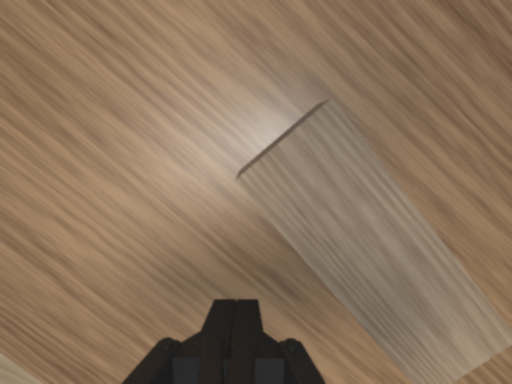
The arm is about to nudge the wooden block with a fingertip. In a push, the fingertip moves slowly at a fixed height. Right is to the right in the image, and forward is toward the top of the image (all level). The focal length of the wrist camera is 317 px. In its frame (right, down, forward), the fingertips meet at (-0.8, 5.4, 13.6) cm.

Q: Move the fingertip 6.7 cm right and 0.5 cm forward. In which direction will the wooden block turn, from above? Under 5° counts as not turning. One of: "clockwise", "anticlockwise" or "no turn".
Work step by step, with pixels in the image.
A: The push goes from (236, 317) to (395, 308).
In the image, it goes mostly right.
The center of mass is at (371, 250). Projected to the push's height, it's at (376, 255).
The push's line passes below the center of mass.
Pushing right, below the center of mass, turns it counterclockwise.
Answer: anticlockwise

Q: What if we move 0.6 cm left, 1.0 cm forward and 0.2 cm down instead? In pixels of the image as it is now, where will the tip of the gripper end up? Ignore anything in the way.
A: (222, 293)

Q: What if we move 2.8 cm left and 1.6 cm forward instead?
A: (169, 282)
